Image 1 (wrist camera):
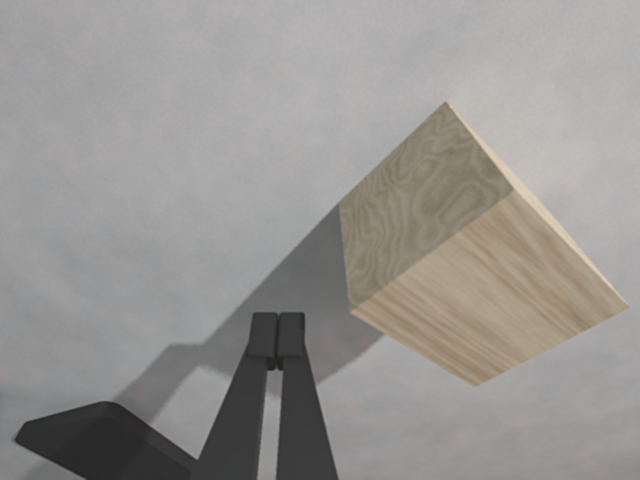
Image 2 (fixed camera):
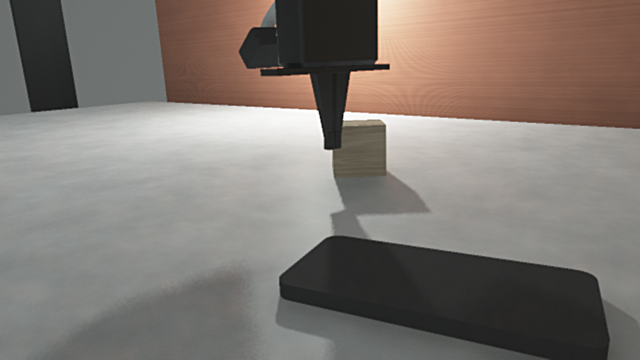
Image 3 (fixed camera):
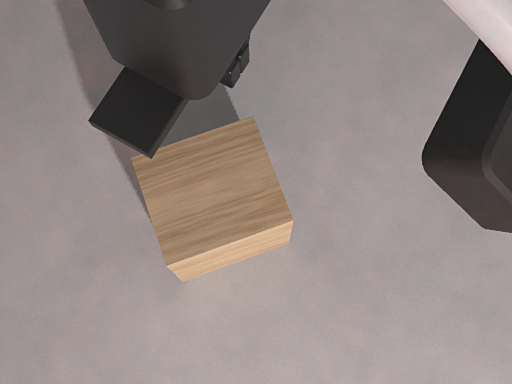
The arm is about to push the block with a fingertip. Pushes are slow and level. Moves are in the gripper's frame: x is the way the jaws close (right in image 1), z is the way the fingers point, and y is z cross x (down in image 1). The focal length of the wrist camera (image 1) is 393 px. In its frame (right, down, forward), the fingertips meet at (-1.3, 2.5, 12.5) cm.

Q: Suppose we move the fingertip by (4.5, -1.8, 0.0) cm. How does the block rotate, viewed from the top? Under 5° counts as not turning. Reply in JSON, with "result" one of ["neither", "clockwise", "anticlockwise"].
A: {"result": "neither"}

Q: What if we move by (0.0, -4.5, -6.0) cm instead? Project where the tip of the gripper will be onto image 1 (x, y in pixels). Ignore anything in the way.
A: (232, 450)

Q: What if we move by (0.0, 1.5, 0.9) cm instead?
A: (282, 327)

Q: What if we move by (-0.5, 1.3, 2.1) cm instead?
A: (272, 298)

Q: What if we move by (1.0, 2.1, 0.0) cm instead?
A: (310, 359)

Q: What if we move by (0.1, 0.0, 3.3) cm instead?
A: (286, 253)

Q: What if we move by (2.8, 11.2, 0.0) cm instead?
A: (346, 468)
